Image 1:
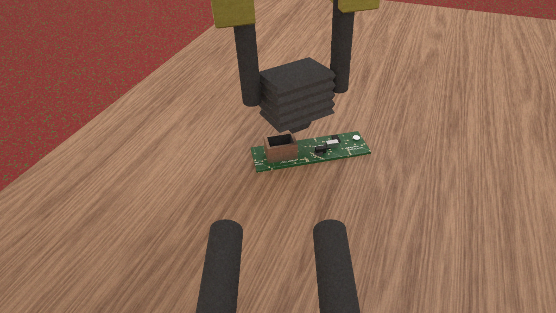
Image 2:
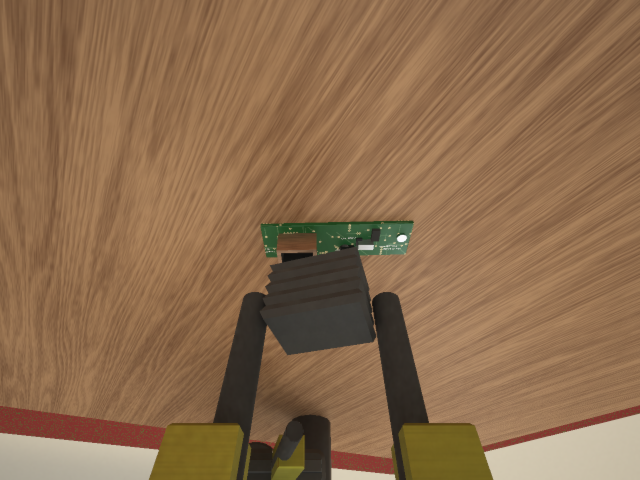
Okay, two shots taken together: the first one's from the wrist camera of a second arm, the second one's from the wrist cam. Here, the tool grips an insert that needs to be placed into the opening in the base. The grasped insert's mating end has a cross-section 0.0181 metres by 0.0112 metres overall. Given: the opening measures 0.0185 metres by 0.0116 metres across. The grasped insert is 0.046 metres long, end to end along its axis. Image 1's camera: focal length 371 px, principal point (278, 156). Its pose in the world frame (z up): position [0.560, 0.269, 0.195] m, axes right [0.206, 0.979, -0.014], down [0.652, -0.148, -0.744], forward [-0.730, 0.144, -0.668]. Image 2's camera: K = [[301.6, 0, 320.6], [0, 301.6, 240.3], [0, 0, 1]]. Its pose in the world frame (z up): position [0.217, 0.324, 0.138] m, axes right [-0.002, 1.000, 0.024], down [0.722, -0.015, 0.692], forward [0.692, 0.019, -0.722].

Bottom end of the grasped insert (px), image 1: (297, 128)
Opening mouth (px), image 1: (280, 140)
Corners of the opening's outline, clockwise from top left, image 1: (266, 137), (290, 133), (294, 143), (270, 146)
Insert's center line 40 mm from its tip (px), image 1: (295, 79)
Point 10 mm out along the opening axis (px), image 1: (280, 129)
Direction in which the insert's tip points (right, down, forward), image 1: [0.07, 0.79, 0.60]
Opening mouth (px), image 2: (297, 259)
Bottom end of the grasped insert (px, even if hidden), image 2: (321, 261)
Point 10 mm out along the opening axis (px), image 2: (296, 272)
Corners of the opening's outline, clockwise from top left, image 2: (280, 253), (312, 252), (313, 265), (282, 266)
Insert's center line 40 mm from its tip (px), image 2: (320, 319)
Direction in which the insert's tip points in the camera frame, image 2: [0.02, -0.62, 0.78]
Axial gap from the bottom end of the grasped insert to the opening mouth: 5.5 mm
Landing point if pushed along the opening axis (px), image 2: (321, 254)
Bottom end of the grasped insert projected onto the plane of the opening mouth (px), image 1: (297, 134)
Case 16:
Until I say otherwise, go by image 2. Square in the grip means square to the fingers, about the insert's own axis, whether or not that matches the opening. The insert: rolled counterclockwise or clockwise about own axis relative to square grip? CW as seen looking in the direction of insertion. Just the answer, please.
Counterclockwise
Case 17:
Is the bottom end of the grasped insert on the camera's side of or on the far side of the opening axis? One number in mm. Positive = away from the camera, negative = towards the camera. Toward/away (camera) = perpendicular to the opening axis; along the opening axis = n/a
-4.8
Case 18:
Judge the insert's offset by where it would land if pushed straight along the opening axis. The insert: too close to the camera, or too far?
Too close
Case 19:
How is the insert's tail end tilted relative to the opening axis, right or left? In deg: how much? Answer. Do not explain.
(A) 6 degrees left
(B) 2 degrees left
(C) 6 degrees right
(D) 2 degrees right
B
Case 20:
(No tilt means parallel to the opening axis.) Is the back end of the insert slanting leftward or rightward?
It slants leftward.
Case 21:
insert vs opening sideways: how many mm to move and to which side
13.9 mm, left
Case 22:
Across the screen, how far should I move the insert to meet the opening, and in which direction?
13.9 mm to the left
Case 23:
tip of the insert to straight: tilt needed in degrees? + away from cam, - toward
-5°
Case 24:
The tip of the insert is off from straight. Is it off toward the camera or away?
away
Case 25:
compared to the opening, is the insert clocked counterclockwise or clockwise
counterclockwise
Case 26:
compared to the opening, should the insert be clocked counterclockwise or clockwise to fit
clockwise
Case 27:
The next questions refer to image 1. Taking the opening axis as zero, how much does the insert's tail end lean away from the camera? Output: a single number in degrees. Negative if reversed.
5
